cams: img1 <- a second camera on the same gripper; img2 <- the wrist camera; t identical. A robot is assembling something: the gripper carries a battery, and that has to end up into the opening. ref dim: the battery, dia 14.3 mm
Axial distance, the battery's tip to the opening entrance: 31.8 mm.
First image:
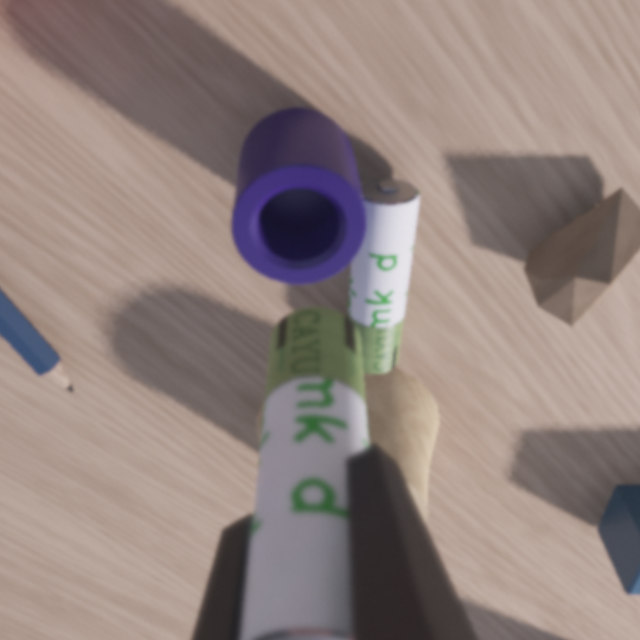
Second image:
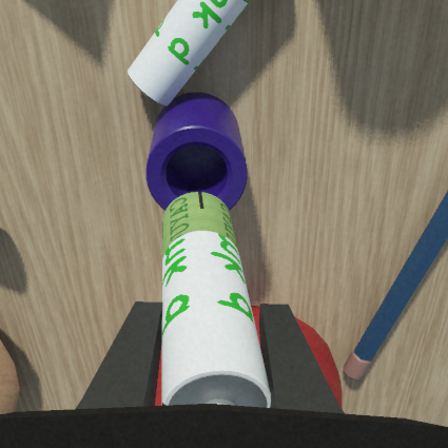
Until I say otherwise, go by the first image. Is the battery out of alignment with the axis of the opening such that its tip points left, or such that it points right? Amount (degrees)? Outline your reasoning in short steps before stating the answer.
Tip at (315, 341)
30 mm back along its center line: (313, 498)
If it were straight, that would be at (324, 493)
The difference has a component of 11.4 px left
At about 8.16 px/mm, that's 11.4 / 8.16 = 1.4 mm
Its rear end leans asin(1.4 / 30) = 3° that way, so its tip points right
Final answer: right, 3°
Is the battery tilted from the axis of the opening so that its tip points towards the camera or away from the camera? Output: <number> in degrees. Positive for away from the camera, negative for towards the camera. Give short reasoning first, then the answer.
If it were straight, the battery would be seen about 39° from end-on
It's seen about 40° from end-on
Its rear end leans 40 - 39 = 1° away from the camera, so its tip points towards the camera
Final answer: -1
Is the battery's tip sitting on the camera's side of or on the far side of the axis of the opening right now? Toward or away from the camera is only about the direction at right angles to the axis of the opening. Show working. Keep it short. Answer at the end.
The first image: tip at (315, 341), opening at (298, 228)
The second image: tip at (196, 222), opening at (196, 177)
Let g be the gap along the axis, d the offset away from the first image's camera, and s the offset to the right in the first image
s ≈ 2.0 mm
In the first image it looks 17.8 mm out along the axis: 0.48 g + 0.88 d - 0.01 s = 17.8
In the second image it looks 9.3 mm out along the axis: 0.4 g - 0.74 d - 0.54 s = 9.3
Solving: g = 31.6 mm, d = 3.0 mm
Final answer: far side
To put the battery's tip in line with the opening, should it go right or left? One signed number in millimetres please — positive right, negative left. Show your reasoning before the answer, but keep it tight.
Tip at (315, 341), opening at (298, 228)
Gap along the axis ≈ 31.8 mm
Pushed straight in, it lands at (309, 241)
Its miss has a component of 10.3 px right
Scale that way ≈ 5.07 px/mm
Offset = 10.3 / 5.07 = 2.0 mm
Final answer: -2.0
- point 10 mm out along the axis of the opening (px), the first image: (299, 255)
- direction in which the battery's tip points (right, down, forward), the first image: [0.07, -0.62, 0.78]
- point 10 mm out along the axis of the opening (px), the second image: (196, 193)
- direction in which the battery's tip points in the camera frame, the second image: [-0.08, -0.59, 0.81]
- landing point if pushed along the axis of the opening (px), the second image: (197, 163)
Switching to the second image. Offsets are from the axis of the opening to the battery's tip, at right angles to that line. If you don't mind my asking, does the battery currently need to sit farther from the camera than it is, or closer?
farther
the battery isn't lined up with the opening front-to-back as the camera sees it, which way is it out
forward, toward the camera
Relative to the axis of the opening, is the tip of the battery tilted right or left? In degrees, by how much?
left, 3°
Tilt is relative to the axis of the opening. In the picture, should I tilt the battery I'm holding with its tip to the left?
No
